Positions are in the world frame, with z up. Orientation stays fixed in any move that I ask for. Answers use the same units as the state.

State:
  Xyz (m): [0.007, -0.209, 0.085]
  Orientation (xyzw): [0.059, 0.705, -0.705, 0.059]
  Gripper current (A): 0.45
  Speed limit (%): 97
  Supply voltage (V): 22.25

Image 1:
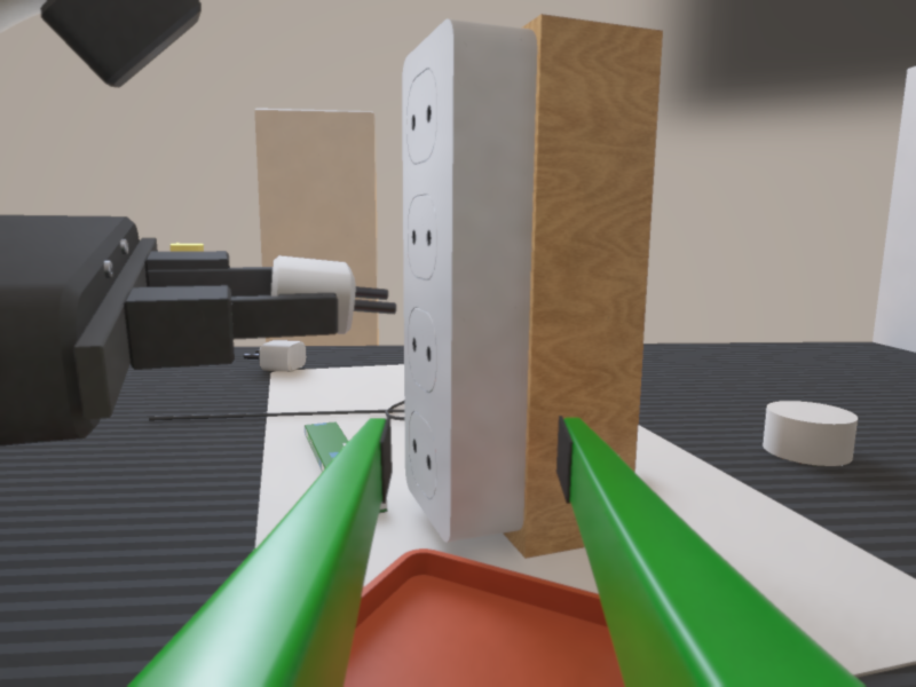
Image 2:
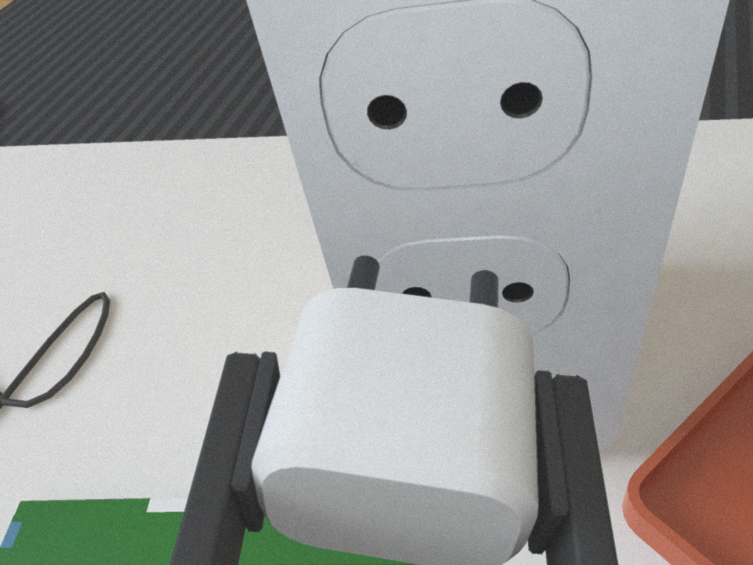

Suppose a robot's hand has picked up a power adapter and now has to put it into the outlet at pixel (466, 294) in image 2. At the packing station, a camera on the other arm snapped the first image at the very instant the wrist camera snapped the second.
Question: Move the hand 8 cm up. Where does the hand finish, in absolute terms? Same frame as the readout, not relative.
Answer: [0.007, -0.209, 0.165]
